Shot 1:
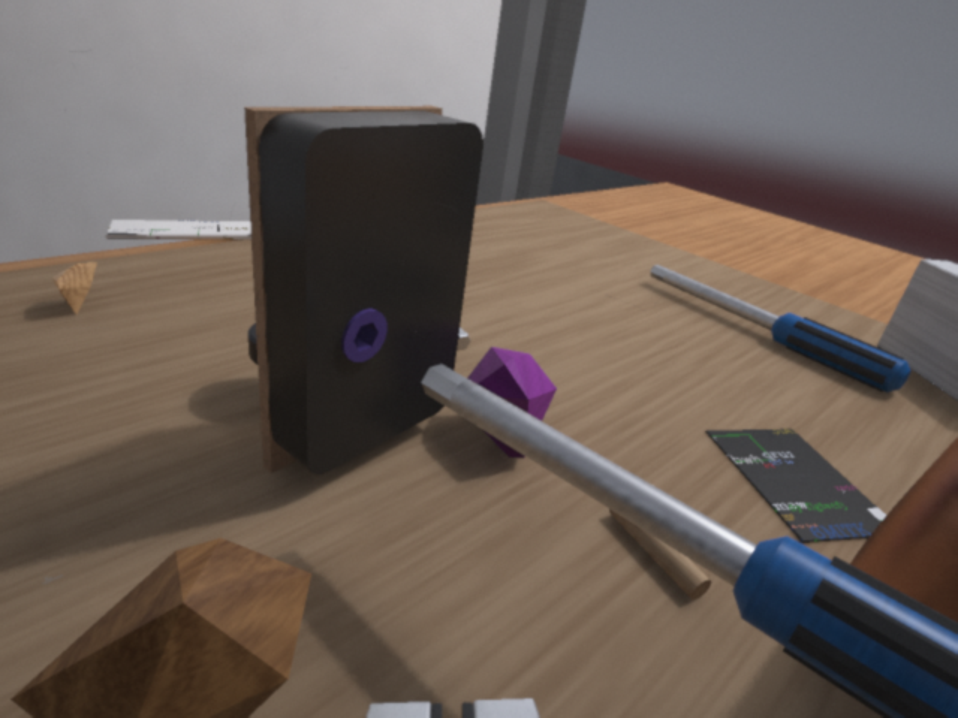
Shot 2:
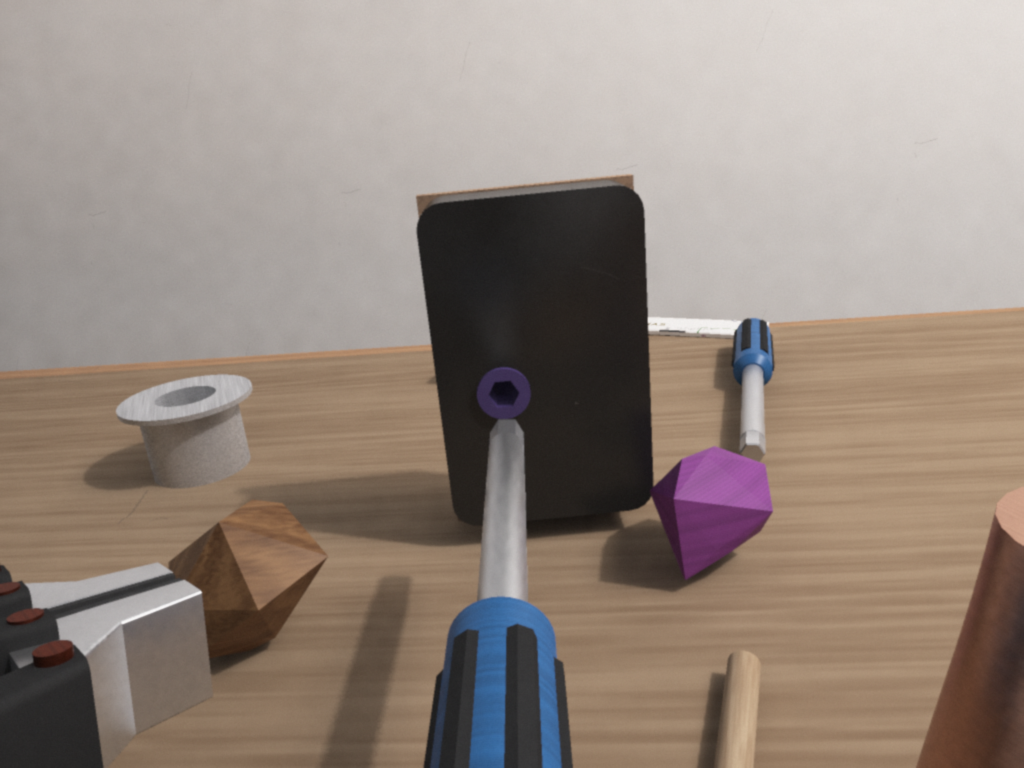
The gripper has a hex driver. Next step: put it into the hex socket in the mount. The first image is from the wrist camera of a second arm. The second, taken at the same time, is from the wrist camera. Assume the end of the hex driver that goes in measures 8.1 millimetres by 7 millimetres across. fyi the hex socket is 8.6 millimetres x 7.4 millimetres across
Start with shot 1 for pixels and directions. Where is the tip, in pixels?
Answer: x=432, y=377
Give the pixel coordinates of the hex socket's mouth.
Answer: x=366, y=336
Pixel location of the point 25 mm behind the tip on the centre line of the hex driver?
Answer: x=511, y=425
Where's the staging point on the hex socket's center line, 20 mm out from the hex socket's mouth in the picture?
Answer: x=420, y=367
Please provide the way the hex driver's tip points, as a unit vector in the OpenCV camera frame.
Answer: [-0.73, -0.40, 0.56]
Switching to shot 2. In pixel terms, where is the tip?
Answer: x=506, y=432
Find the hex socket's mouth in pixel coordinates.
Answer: x=503, y=394
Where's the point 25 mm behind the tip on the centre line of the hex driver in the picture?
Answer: x=505, y=477
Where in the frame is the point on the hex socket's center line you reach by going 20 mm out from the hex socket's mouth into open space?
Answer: x=505, y=422
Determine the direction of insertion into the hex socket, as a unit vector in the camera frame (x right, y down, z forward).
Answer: [-0.04, -0.33, 0.94]
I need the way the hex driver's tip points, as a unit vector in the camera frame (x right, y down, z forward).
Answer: [0.00, -0.32, 0.95]
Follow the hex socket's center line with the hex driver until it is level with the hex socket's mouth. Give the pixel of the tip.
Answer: x=504, y=397
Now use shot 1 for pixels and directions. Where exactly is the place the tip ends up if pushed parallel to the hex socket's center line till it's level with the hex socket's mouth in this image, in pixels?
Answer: x=366, y=339
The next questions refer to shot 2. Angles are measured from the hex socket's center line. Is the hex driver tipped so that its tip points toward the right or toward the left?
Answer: Its tip points toward the right.
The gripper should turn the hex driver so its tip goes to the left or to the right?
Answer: So the tip goes to the left.
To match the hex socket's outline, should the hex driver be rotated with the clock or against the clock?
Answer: against
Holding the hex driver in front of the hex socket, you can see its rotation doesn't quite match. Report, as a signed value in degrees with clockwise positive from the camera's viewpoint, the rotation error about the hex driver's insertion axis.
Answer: +5 degrees
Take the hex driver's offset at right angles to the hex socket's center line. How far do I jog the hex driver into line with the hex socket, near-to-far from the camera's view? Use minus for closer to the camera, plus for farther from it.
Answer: -1 mm
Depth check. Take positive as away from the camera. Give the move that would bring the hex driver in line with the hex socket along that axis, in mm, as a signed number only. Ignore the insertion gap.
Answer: -1
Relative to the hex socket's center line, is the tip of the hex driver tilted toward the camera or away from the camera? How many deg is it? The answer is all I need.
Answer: away, 1 degree
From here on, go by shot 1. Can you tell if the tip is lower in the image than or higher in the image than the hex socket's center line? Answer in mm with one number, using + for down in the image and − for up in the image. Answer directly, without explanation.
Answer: 1
